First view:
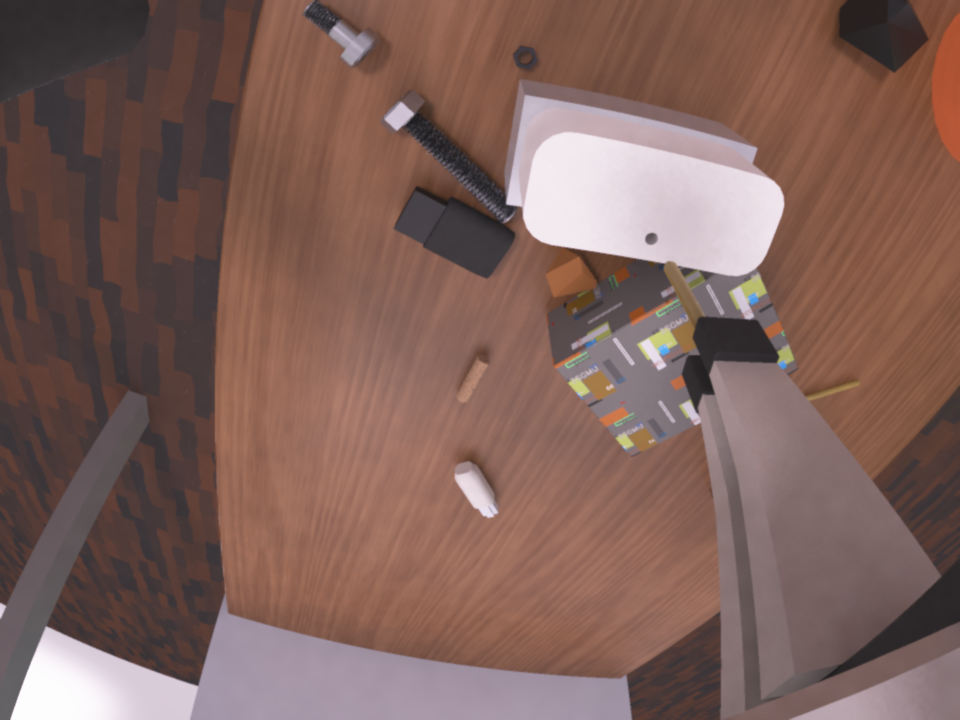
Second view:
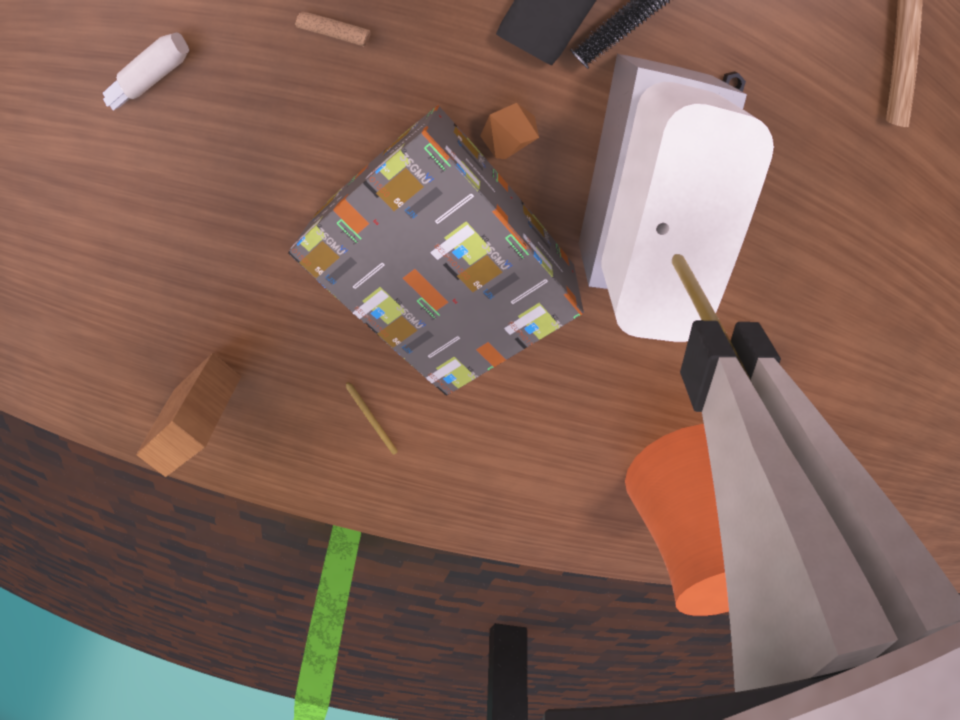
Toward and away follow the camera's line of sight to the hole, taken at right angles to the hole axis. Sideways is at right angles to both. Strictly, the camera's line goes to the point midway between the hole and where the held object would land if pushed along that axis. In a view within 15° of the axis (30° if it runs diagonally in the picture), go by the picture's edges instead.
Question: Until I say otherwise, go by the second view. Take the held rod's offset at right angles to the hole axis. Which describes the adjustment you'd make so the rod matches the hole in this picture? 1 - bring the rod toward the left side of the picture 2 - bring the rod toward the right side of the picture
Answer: 2
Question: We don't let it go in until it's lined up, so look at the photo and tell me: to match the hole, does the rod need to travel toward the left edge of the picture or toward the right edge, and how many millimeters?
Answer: Toward the right edge, 0.6 mm
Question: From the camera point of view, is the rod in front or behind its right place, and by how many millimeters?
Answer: Behind, 0.8 mm
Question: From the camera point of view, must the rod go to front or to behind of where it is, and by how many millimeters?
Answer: To front, 0.8 mm
